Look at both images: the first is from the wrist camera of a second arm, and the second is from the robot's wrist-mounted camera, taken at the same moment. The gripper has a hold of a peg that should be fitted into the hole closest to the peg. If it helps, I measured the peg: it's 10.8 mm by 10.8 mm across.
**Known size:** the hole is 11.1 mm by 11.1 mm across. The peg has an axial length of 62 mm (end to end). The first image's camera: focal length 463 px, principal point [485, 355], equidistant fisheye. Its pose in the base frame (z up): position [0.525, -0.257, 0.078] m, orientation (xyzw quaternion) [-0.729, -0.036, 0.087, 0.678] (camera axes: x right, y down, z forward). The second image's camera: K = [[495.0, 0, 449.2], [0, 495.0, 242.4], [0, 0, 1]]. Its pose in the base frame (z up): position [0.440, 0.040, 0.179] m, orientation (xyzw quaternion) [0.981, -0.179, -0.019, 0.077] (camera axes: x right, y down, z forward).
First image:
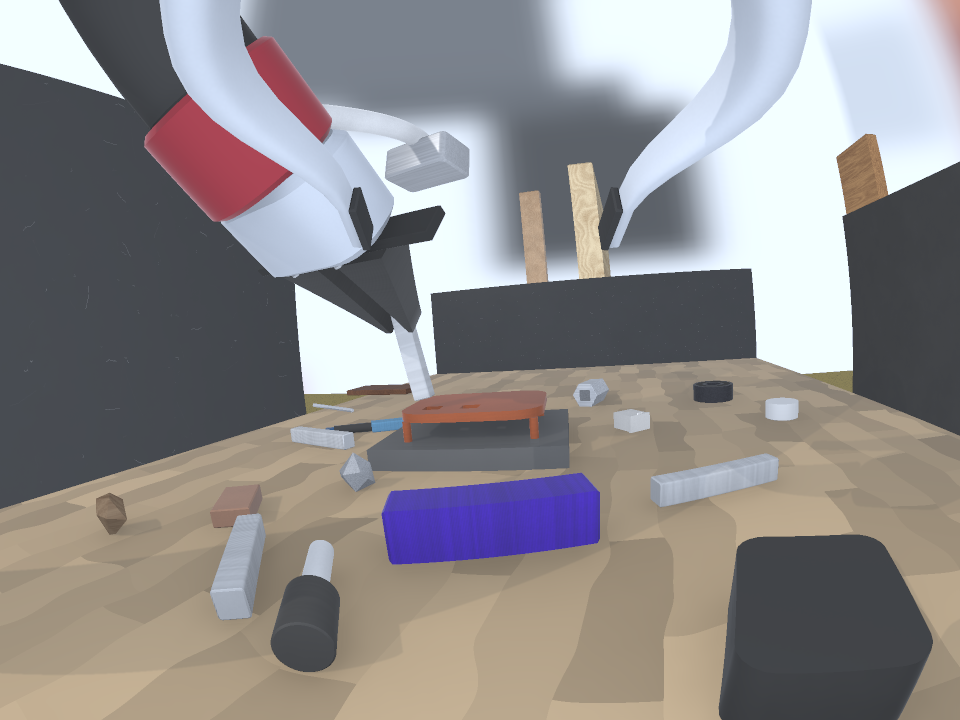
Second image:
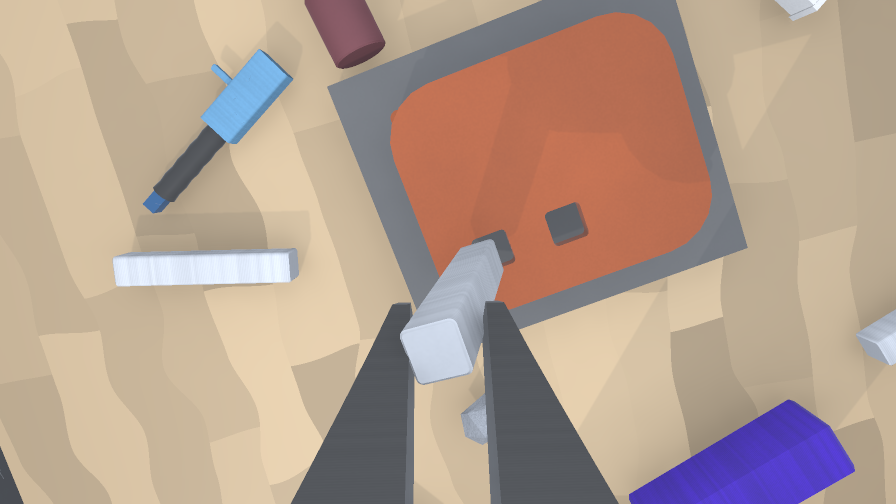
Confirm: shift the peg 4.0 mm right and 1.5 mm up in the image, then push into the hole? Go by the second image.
Not yet. Tilt the peg's rear end 10.4° right and 4.4° up in the image, pivoting on its tip. Then make that move, and guide it straight in.
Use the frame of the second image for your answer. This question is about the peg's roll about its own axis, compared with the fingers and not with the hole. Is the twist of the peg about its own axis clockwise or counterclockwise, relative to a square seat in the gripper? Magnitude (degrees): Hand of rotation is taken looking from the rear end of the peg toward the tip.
18.7° counterclockwise
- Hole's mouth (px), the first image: [432, 408]
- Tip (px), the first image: [424, 398]
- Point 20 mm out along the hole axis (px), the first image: [429, 375]
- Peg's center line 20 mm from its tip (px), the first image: [415, 366]
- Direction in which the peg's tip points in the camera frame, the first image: [0.27, 0.96, 0.04]
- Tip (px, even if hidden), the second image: [481, 260]
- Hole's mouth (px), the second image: [493, 251]
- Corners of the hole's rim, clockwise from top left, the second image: [470, 240], [504, 228], [516, 261], [482, 274]
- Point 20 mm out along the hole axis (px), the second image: [499, 264]
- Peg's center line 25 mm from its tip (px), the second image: [468, 286]
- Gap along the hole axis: 6.4 mm
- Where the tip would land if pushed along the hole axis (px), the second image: [480, 256]
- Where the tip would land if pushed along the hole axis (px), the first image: [425, 408]
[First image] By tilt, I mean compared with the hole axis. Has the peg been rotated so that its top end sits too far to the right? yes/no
no
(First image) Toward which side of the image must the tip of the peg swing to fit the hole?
Left
